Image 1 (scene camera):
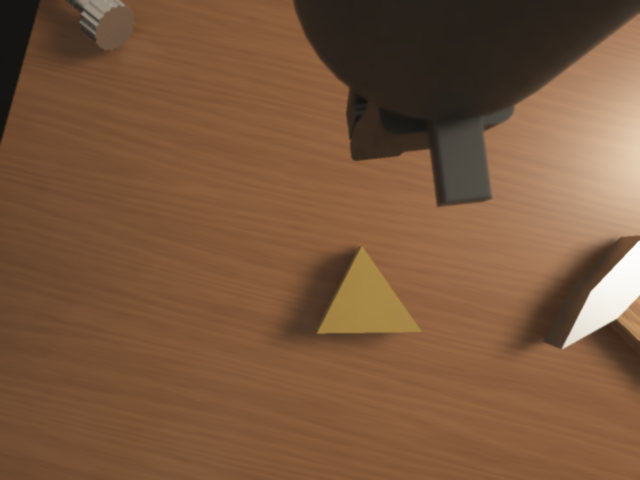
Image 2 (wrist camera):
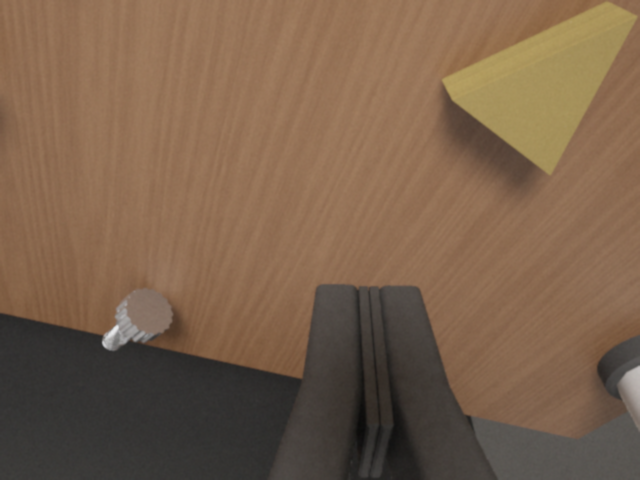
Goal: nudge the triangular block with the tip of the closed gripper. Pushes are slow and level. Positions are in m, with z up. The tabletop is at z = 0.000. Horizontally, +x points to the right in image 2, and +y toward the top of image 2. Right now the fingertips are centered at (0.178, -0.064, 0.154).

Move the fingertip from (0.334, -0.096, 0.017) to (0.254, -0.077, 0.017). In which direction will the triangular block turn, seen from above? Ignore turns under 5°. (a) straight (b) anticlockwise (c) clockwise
c
